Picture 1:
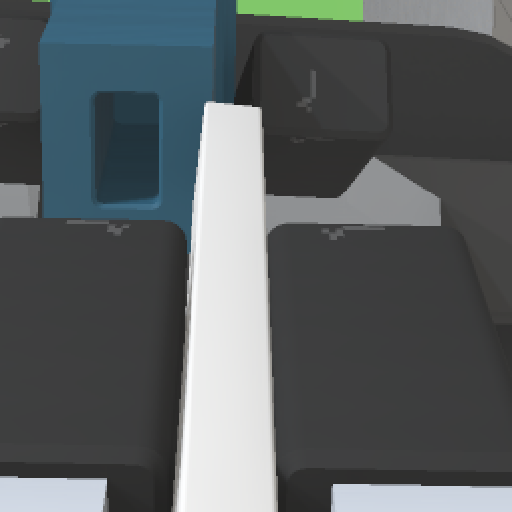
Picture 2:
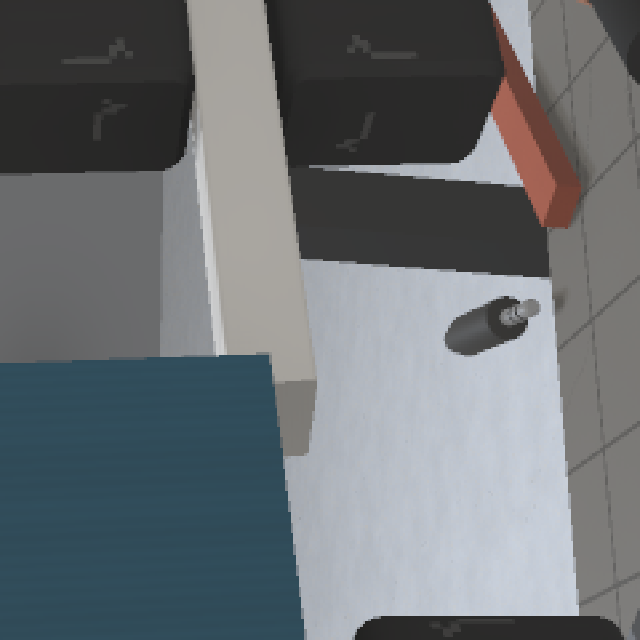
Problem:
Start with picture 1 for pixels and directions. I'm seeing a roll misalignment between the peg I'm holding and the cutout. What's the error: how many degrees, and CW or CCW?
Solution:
5° CW
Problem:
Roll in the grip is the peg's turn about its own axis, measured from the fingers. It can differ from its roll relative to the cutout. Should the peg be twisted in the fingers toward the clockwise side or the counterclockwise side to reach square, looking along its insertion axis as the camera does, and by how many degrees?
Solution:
the counterclockwise side, 5 degrees
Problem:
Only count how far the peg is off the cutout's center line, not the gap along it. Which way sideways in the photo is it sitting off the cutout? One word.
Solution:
right
